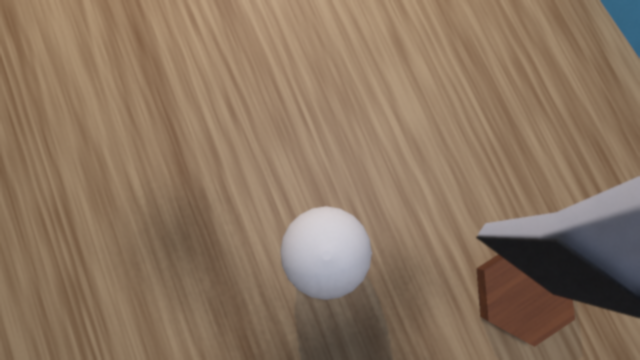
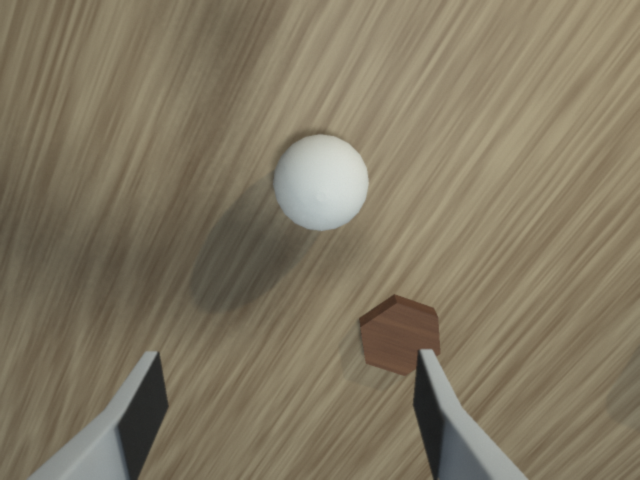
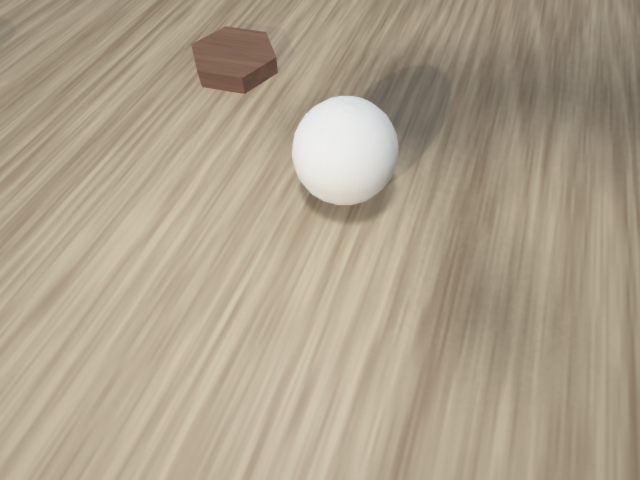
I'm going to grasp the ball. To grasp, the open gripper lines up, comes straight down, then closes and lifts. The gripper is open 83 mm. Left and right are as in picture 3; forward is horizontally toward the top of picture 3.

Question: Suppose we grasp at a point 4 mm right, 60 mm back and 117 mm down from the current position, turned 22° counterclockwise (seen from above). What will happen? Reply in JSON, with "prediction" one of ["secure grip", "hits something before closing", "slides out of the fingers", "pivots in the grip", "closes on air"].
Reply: {"prediction": "slides out of the fingers"}
